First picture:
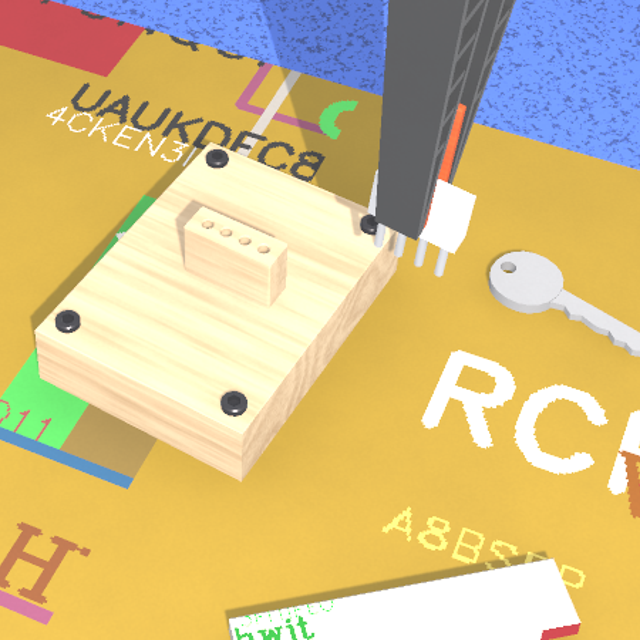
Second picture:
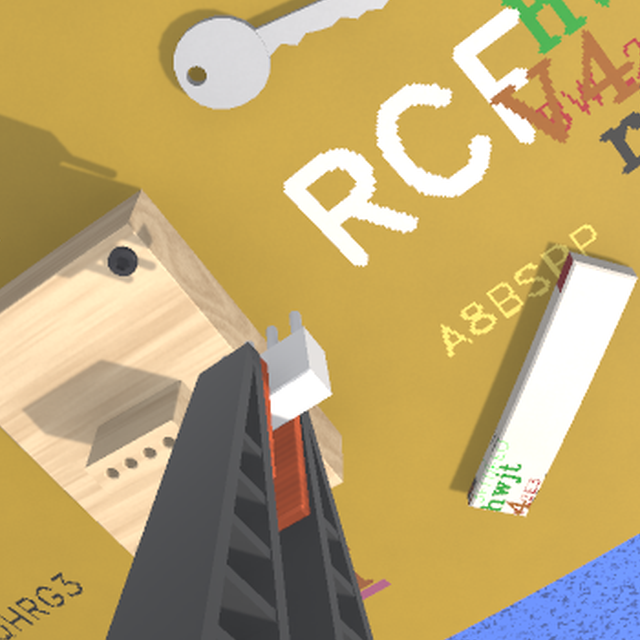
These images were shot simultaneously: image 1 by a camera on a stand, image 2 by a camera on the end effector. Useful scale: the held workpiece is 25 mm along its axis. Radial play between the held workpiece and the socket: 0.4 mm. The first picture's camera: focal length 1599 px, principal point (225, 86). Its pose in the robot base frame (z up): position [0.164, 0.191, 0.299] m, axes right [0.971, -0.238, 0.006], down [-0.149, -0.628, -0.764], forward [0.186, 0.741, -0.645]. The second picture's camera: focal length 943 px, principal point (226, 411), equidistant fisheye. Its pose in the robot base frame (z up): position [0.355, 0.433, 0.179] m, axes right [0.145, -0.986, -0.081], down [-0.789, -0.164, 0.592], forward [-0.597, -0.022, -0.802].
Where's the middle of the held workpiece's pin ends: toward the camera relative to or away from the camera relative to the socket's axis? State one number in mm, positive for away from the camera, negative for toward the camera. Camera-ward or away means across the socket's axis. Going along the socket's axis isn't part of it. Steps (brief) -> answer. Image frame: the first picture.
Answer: The first picture: leading end at (408, 258), socket at (235, 236)
The second picture: leading end at (260, 338), socket at (139, 458)
Let g be the gap along the axis, d the offset away from the first picture's camera, and s the offset to the right in the first picture
s ≈ 39.9 mm
In the first picture it looks -4.5 mm out along the axis: 0.7 g + 0.71 d - 0.05 s = -4.5
In the second picture it looks 15.8 mm across the axis (right is positive): -0.97 d + 0.23 s = 15.8
Solving: g = 3.3 mm, d = -6.8 mm
Answer: -6.8

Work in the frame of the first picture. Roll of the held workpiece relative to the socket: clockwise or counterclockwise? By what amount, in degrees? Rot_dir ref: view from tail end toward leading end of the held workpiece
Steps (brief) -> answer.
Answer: Across its leading end, its midline runs from (374, 242) to (442, 274)
Matched to the socket, that would run from (375, 242) to (441, 275)
So it's rolled about 1° counterclockwise
Answer: 1 degree counterclockwise

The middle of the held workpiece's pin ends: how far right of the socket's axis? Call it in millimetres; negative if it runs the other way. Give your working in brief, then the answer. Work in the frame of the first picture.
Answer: Leading end at (408, 258), socket at (235, 236)
Gap along the axis ≈ 3.4 mm
Pushed straight in, it lands at (407, 269)
Its miss has a component of 173.2 px right
Scale that way ≈ 4.34 px/mm
Offset = 173.2 / 4.34 = 39.9 mm
Answer: 39.9
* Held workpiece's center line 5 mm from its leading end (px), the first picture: (411, 244)
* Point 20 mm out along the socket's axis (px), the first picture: (236, 173)
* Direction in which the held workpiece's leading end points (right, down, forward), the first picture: [-0.07, 0.72, 0.69]
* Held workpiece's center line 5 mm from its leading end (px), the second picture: (261, 352)
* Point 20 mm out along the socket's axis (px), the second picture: (123, 525)
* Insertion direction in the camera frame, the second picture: [0.08, -0.59, 0.80]
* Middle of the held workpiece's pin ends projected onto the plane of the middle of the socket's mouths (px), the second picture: (261, 328)
